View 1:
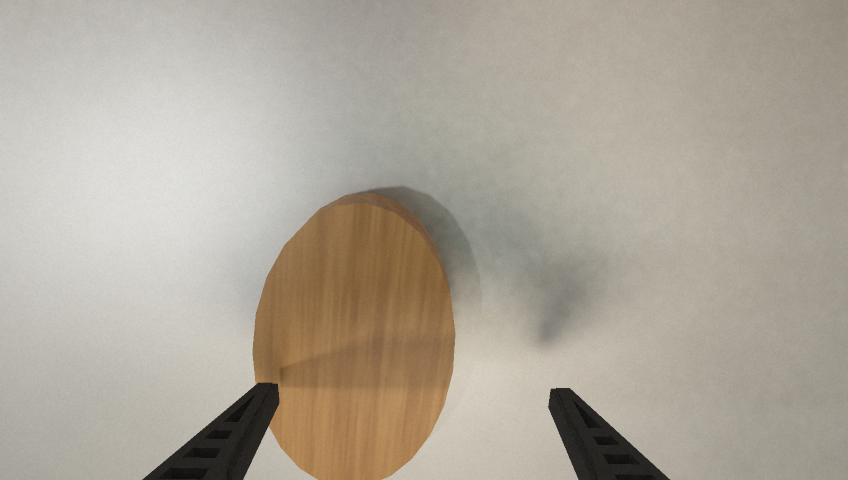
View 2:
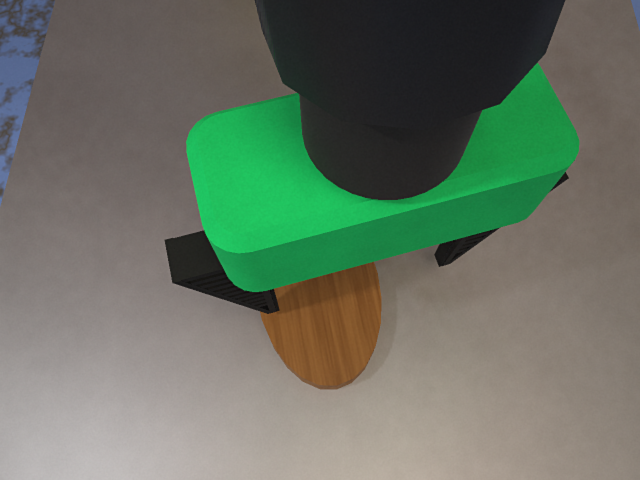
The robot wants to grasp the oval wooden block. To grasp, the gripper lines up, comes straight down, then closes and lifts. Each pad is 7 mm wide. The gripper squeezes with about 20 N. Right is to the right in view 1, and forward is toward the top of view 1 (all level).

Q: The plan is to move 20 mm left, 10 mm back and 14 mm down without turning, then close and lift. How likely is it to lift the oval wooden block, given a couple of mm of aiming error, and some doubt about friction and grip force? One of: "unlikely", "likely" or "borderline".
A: likely

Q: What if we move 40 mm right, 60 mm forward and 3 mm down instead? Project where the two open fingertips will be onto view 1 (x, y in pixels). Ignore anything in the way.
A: (403, 206) and (705, 213)

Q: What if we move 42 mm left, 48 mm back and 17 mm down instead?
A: (196, 468) and (417, 472)

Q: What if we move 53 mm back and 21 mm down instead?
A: (309, 469) and (522, 472)

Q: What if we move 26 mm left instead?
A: (195, 393) and (466, 397)
